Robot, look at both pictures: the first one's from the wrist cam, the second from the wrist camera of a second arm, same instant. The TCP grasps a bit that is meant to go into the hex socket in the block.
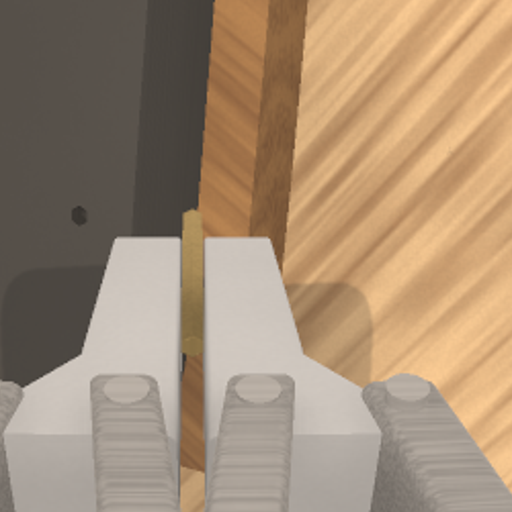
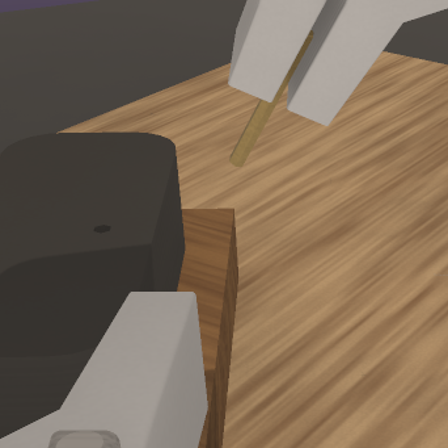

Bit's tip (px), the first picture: (192, 218)
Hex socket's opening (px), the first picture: (79, 215)
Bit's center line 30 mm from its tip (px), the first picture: (192, 323)
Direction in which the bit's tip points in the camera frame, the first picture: [0.00, -0.50, 0.86]
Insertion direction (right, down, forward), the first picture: [0.43, -0.19, 0.88]
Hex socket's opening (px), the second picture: (102, 228)
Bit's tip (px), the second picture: (235, 162)
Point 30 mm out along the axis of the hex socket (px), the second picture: (82, 90)
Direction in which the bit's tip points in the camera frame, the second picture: [-0.47, 0.59, 0.65]
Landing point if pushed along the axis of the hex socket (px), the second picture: (239, 213)
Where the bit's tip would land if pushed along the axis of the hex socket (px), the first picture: (223, 207)
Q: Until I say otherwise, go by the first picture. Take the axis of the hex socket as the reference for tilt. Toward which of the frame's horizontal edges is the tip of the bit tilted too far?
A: Toward the top edge
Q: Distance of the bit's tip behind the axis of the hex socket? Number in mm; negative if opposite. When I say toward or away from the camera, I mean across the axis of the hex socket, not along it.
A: -28.3
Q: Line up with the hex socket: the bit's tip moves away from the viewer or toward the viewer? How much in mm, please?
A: Away, 28.3 mm
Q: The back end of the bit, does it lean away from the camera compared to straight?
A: No
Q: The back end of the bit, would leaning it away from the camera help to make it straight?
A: Yes
